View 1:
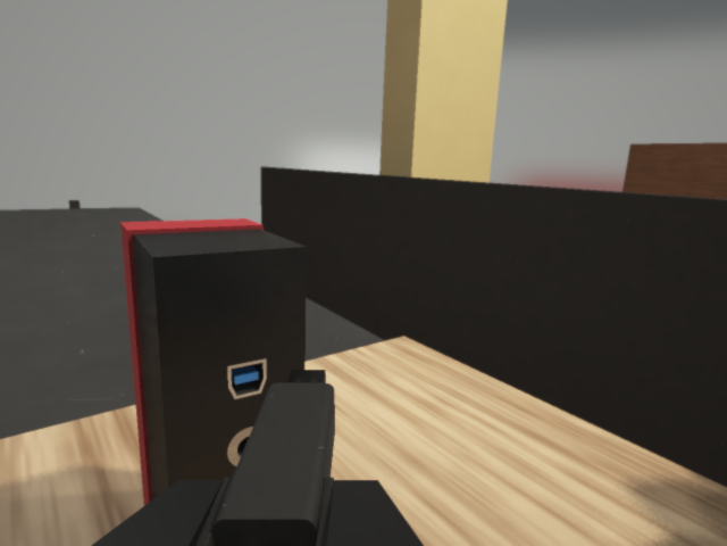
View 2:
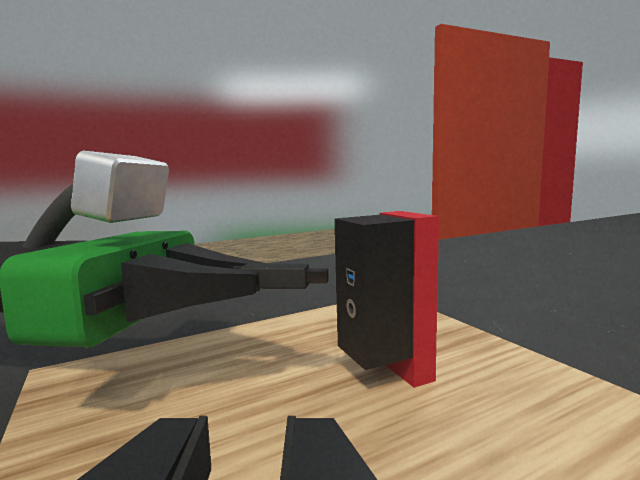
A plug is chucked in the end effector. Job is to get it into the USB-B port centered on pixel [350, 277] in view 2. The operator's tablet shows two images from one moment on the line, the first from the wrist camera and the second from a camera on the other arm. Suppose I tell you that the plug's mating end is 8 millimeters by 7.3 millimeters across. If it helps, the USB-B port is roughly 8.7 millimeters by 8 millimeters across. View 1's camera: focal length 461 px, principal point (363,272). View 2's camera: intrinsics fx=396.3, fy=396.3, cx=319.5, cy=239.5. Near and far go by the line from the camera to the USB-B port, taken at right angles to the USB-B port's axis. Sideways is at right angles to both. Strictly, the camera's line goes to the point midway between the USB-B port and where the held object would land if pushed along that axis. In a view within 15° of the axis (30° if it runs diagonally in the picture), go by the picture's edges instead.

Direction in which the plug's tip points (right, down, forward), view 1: [0.00, -0.24, 0.97]
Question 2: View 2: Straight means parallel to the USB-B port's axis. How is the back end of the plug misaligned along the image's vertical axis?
Tilted up
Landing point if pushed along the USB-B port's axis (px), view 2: (357,271)
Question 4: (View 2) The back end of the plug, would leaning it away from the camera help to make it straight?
No
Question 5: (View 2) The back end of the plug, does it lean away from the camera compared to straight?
Yes
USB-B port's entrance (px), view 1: (247,379)
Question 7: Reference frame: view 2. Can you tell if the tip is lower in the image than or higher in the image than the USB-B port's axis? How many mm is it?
3 mm higher
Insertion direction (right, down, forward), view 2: [0.92, -0.10, 0.39]
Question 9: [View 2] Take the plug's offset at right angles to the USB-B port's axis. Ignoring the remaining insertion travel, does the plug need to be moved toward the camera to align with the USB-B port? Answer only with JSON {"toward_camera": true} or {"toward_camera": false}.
{"toward_camera": false}
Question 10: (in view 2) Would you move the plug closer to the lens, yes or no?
No
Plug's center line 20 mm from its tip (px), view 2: (293,275)
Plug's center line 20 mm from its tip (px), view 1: (297,431)
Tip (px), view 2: (327,276)
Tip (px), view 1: (309,383)
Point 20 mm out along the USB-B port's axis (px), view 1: (276,414)
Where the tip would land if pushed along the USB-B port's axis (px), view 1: (277,354)
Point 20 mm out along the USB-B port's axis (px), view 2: (321,281)
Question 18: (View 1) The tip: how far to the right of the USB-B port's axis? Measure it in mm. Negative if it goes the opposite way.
10
